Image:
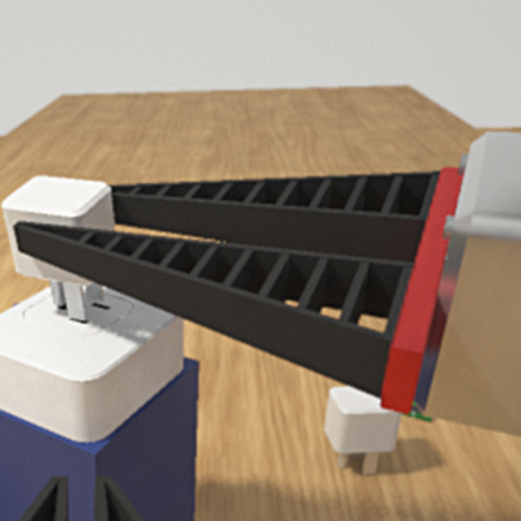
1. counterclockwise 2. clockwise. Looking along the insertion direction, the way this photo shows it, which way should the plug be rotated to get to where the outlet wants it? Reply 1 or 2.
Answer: 2
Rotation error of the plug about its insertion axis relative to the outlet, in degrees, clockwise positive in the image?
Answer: -8
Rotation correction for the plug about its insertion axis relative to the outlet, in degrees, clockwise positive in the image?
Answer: +8
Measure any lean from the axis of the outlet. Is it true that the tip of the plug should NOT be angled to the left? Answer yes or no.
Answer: no
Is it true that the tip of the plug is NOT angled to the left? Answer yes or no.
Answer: yes
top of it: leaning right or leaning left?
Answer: left
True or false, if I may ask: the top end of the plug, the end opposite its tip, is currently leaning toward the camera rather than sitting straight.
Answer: True
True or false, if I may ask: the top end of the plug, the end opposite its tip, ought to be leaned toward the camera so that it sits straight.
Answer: False
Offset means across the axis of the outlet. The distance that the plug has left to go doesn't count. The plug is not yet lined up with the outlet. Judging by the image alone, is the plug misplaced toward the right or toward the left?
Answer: Toward the left
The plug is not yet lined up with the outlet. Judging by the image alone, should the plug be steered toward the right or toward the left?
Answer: Toward the right
